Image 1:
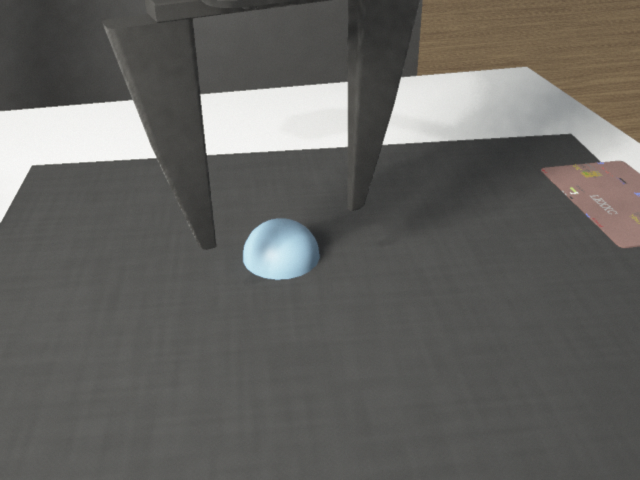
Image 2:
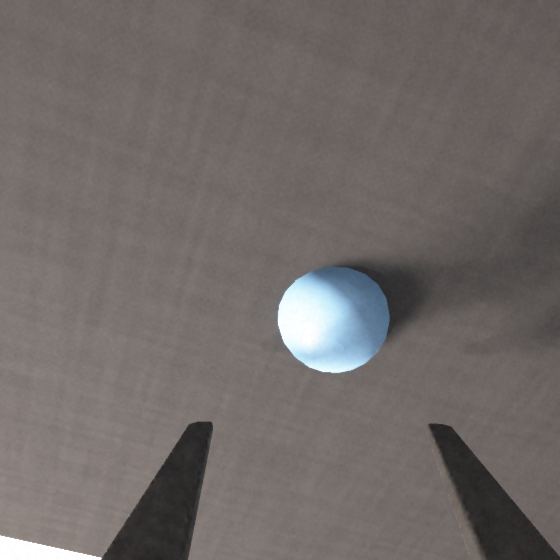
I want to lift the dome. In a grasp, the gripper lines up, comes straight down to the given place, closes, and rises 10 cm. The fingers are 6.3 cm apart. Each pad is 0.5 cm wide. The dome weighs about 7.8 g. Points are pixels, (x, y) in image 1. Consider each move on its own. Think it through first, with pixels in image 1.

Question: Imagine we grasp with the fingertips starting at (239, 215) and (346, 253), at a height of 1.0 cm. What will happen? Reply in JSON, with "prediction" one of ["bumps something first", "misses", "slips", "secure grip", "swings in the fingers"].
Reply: Way in: clear.
The fingers overlap it by 0.8 cm from their tips.
They meet a corner or a slope.
That's too steep for friction to hold.
Answer: {"prediction": "slips"}

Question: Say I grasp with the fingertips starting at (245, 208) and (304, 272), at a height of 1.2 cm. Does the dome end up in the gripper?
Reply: Way in: clear.
The fingers overlap it by 0.6 cm from their tips.
They meet a corner or a slope.
That's too steep for friction to hold.
Answer: No
